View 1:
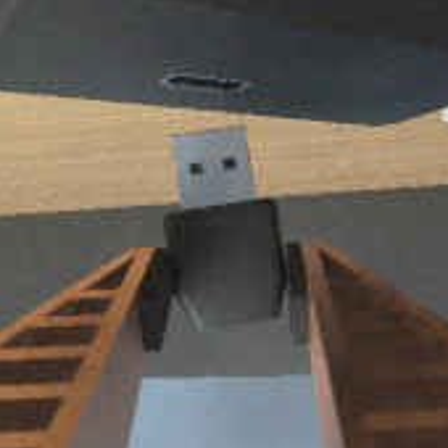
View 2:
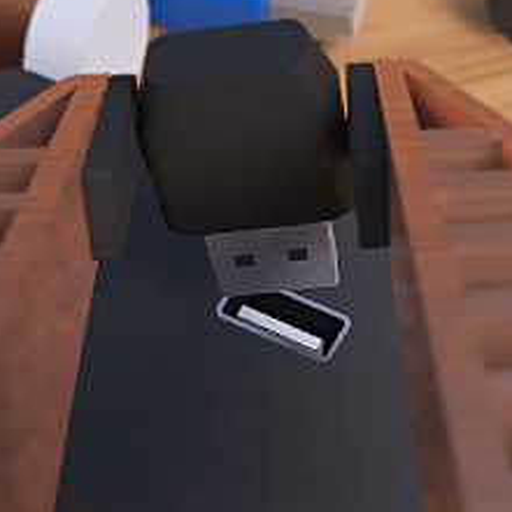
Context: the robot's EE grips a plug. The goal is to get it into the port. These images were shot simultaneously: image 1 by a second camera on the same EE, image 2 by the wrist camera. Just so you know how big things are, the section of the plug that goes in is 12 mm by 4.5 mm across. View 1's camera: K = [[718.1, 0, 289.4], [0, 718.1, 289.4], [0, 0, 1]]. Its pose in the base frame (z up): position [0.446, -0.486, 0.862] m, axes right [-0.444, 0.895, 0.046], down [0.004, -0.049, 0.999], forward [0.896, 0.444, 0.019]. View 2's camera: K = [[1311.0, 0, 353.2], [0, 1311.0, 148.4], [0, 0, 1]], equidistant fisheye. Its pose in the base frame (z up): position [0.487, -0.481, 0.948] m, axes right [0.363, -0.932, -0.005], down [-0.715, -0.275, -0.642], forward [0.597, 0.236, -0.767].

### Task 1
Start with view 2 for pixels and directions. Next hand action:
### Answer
Swing the plug's rear end 5.6° to the right and 4.4° toward the viewer, pivoting on its tip. Turn it 30.5° clockwise, as seen from its rear end. Then push it straight in.
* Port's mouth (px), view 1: [205, 83]
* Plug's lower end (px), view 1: [208, 131]
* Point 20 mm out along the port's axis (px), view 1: [211, 208]
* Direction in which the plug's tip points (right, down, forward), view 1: [-0.14, -0.99, -0.09]
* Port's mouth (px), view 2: [283, 316]
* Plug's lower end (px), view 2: [279, 275]
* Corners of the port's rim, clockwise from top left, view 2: [243, 276], [347, 321], [324, 359], [219, 312]
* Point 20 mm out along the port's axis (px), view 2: [272, 202]
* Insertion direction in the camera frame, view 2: [0.00, 0.64, 0.77]
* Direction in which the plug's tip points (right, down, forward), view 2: [0.11, 0.69, 0.72]
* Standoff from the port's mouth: 7.7 mm
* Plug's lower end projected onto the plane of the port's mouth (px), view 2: [283, 316]
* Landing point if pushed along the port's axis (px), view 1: [205, 83]

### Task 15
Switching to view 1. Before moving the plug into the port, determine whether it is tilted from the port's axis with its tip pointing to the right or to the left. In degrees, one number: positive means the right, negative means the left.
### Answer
-6.1

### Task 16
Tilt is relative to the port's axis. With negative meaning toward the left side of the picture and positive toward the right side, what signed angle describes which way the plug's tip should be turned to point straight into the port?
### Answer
+6.1°
